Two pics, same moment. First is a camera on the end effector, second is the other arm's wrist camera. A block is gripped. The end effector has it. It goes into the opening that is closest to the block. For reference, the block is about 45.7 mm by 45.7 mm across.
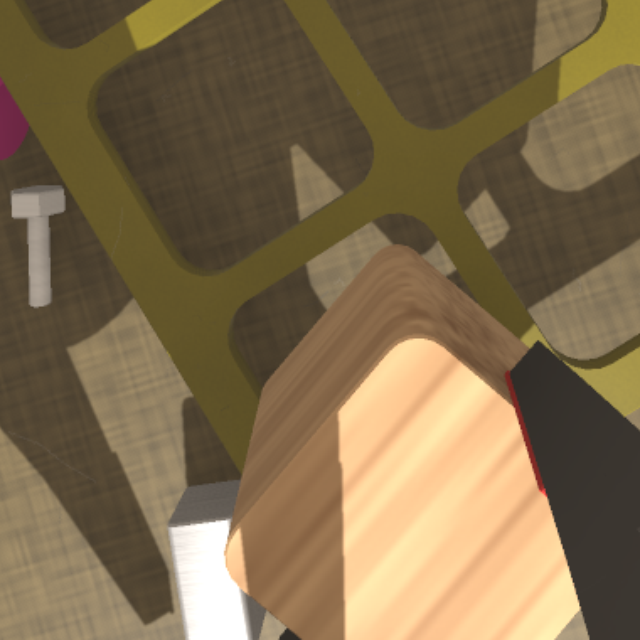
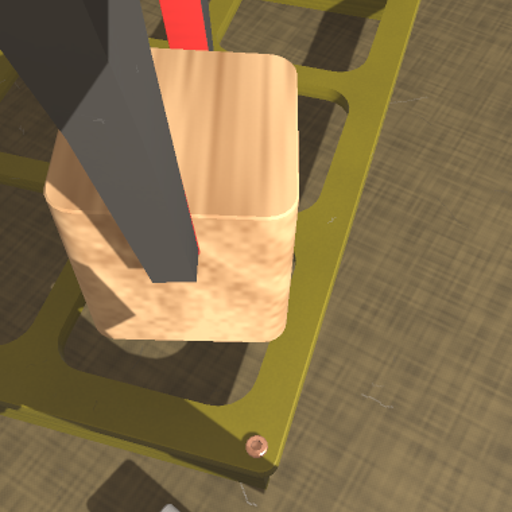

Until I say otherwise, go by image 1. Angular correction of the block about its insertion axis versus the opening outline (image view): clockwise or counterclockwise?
clockwise

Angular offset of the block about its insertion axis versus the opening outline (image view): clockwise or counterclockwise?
counterclockwise

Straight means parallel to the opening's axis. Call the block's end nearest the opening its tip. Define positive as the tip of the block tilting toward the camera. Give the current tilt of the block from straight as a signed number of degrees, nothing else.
2

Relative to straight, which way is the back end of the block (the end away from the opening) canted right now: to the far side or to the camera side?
Far side

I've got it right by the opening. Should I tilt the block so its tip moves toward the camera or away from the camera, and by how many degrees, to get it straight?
Tip away from the camera, 2°

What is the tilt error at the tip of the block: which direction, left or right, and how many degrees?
Left, 5°

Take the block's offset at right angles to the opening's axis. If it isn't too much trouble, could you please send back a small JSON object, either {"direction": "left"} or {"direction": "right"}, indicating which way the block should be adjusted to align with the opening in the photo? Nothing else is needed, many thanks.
{"direction": "left"}

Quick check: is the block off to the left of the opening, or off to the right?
It's off to the right.
